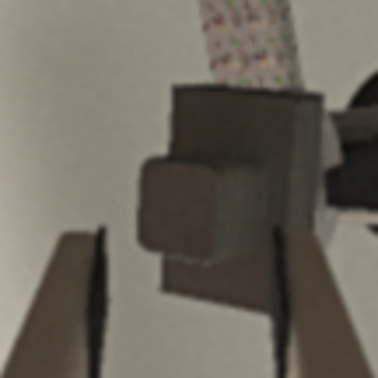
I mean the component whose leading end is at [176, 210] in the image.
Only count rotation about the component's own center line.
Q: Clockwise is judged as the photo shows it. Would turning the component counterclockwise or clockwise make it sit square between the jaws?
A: counterclockwise
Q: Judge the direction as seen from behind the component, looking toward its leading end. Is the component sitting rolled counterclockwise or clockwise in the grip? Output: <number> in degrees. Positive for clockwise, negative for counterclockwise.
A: -10
